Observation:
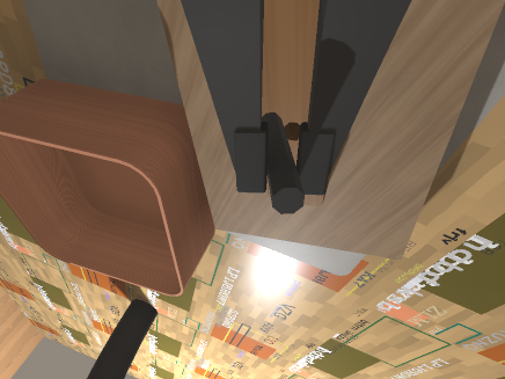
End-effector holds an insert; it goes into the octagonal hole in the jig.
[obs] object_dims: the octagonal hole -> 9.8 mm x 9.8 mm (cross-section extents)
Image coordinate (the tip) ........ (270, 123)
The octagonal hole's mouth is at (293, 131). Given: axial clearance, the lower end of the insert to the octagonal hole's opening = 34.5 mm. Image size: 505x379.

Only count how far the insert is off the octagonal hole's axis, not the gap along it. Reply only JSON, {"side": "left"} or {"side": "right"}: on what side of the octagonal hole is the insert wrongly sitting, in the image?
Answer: {"side": "left"}
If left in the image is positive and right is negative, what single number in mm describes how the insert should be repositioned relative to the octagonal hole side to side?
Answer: -11 mm
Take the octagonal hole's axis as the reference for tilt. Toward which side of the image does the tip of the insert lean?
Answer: Left
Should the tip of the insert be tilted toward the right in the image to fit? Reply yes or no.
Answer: yes
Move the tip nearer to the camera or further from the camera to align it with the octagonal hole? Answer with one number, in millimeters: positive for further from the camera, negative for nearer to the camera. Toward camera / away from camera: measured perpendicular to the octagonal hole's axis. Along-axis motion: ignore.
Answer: 19
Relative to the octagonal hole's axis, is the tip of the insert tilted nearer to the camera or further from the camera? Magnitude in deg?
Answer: Further, 13.8°
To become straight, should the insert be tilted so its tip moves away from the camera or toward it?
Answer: It should be tilted so its tip moves toward the camera.
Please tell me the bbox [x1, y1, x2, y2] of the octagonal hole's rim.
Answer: [283, 122, 302, 140]
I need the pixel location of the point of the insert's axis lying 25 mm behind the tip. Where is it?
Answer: (277, 153)
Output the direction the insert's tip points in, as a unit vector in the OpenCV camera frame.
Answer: [-0.03, -0.68, 0.73]
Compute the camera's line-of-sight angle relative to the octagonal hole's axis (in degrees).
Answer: 30.6°
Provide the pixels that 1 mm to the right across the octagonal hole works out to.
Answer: 2.0
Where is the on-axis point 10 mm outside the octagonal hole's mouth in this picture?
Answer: (288, 141)
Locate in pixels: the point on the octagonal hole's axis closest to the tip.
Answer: (275, 170)
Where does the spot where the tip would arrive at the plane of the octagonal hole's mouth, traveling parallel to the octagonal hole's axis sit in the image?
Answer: (290, 87)
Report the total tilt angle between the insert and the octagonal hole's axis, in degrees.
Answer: 21.7°
